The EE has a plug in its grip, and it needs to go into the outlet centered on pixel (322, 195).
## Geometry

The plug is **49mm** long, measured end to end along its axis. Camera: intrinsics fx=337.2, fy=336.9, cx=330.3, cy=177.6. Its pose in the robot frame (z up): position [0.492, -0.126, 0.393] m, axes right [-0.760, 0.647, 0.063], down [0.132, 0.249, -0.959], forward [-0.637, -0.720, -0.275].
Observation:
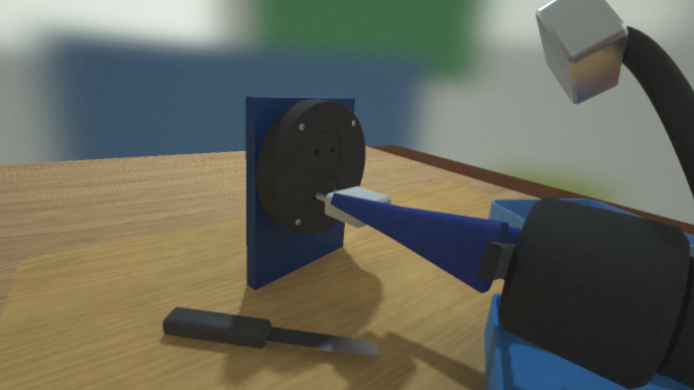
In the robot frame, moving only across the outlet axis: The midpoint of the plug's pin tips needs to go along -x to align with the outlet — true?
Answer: Yes
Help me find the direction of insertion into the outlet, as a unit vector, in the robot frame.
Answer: [0.14, -0.99, 0.00]
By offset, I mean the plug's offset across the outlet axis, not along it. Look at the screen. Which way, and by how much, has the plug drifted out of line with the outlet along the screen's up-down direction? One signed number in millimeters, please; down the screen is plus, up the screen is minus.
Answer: -2 mm
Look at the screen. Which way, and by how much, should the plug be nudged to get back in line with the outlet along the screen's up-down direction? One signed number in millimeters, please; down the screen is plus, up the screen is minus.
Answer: +2 mm
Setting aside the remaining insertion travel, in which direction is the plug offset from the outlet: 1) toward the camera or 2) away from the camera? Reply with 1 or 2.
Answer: 1
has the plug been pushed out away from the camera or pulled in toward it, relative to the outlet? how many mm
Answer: pulled in toward the camera, 20 mm
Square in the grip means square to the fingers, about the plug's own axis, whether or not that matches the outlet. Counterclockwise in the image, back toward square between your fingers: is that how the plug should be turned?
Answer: No
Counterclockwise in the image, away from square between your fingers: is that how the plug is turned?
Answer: Yes
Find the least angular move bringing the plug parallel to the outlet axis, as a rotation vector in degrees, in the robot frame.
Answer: [0, 0, 3]
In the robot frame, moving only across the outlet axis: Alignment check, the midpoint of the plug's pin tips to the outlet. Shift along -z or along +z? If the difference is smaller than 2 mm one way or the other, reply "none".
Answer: -z
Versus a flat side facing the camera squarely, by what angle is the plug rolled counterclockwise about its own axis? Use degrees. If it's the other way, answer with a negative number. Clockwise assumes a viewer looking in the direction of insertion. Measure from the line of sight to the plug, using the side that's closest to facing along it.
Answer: 24.0
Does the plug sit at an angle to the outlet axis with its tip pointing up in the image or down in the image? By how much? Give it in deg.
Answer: 1.2° up
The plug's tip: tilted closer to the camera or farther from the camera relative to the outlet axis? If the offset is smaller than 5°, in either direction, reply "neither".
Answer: neither
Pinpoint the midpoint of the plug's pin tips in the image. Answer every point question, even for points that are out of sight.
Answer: (325, 193)
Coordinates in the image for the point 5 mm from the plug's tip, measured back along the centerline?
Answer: (330, 195)
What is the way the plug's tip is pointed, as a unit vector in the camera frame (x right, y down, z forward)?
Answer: [-0.72, -0.24, 0.65]
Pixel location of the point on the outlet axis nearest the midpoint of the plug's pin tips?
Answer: (339, 201)
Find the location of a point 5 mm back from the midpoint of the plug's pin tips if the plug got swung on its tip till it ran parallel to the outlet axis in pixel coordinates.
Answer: (330, 195)
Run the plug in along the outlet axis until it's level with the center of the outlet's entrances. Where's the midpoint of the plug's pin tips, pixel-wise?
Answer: (308, 187)
